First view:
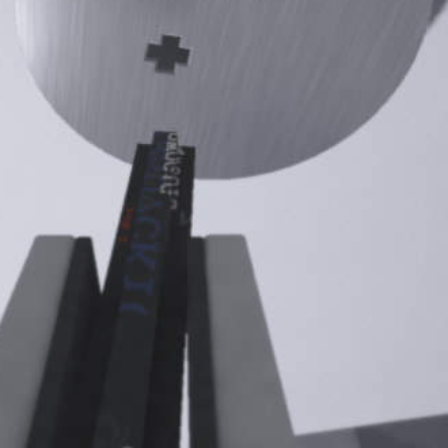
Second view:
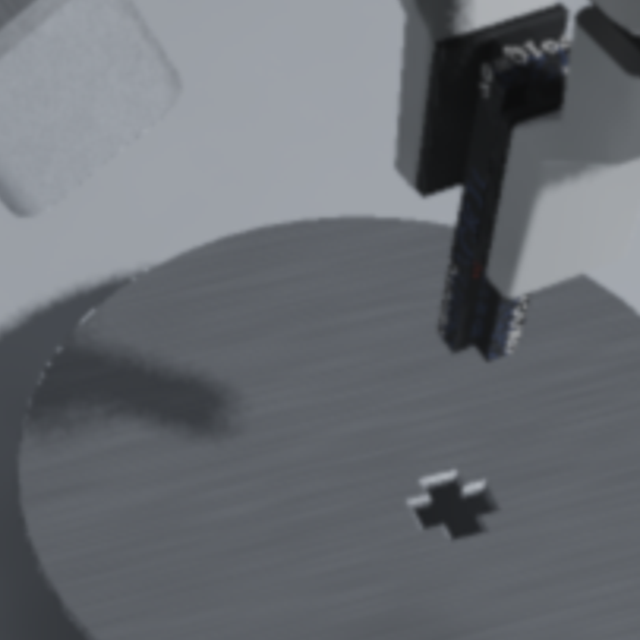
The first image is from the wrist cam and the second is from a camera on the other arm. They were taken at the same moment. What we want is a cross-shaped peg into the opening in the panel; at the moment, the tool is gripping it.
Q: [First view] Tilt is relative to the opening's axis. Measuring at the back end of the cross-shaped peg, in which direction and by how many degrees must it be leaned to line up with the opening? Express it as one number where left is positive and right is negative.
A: -5°
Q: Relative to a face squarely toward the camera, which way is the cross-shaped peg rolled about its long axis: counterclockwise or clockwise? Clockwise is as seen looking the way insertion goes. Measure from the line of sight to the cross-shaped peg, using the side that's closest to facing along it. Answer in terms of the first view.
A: counterclockwise
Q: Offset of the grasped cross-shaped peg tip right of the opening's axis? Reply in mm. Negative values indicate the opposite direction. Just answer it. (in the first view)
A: 0.1
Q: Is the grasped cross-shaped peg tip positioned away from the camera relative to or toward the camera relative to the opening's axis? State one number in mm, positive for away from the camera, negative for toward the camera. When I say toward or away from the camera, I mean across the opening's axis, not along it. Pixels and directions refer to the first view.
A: 0.0
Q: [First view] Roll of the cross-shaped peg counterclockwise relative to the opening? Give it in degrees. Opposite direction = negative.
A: 10
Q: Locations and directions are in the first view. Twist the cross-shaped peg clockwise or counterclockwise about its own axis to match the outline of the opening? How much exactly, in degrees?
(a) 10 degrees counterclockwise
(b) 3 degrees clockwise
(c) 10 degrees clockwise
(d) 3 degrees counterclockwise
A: c
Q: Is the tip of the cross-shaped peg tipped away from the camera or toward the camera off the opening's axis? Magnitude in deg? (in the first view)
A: 1 degree away
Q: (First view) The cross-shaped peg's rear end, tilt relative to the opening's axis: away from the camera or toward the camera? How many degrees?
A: 1 degree toward
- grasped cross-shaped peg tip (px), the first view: x=166, y=153
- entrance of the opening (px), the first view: x=168, y=54
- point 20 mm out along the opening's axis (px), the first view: x=167, y=95
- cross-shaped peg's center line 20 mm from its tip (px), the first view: x=153, y=241
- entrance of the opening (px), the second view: x=453, y=505
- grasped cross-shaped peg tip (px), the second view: x=479, y=328
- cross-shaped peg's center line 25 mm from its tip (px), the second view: x=505, y=207
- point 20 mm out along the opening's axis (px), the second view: x=465, y=422
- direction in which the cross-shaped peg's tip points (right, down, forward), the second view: [-0.03, 0.46, 0.89]
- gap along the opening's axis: 40.2 mm
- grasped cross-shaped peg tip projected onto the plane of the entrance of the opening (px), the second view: x=453, y=504
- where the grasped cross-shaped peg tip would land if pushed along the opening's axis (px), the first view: x=168, y=54
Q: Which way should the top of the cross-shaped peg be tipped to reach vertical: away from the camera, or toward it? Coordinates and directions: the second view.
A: away
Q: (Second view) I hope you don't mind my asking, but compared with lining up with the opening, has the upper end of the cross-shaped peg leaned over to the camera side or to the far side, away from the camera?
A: Camera side
